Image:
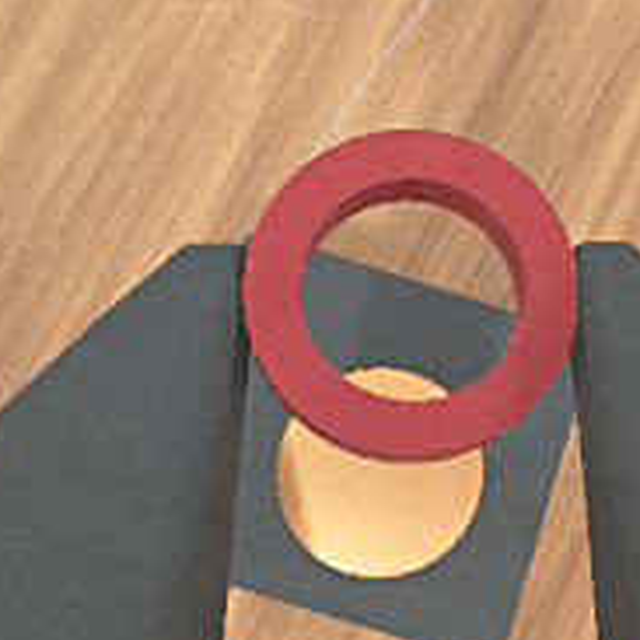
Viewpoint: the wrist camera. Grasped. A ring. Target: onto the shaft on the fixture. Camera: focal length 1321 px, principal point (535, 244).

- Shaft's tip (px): (380, 471)
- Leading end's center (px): (409, 304)
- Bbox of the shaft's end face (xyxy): [276, 369, 481, 576]
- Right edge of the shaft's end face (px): (482, 471)
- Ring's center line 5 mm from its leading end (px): (413, 291)
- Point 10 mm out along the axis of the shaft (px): (377, 471)
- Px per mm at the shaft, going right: 11.2

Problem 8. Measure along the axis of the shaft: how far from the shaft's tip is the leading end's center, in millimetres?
Hard to tell from nearly end-on: probably 0 to 7 mm. A side view would help.
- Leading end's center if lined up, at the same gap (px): (378, 471)
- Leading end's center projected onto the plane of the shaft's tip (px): (409, 310)

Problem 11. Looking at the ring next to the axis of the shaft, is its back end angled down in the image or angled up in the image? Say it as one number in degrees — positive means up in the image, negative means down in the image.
5

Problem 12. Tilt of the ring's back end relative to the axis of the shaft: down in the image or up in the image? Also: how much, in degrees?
5 degrees up

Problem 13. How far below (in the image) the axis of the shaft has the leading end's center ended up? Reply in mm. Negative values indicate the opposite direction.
-15

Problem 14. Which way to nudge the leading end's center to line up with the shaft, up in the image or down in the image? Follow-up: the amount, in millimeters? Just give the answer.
15 mm down
